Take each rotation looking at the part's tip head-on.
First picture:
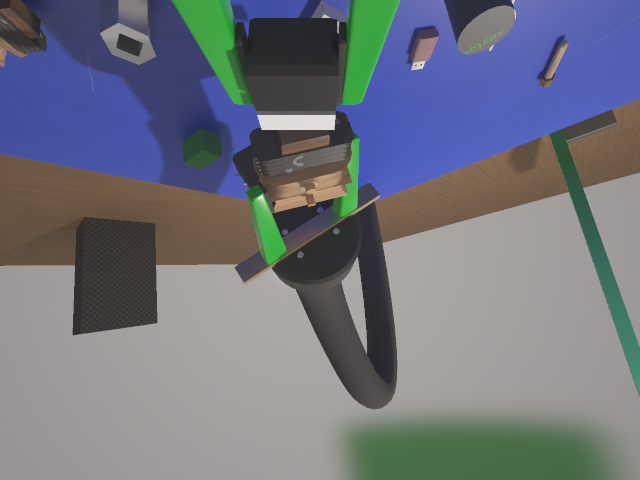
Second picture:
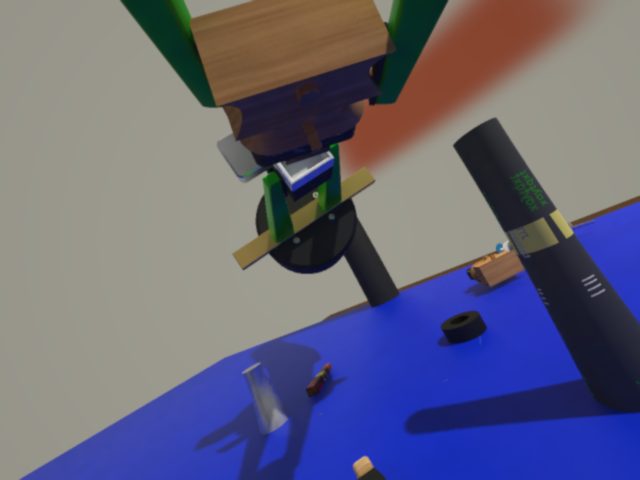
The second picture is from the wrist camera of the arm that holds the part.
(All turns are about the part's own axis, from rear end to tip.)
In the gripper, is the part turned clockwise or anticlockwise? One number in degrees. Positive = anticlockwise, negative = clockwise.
-19
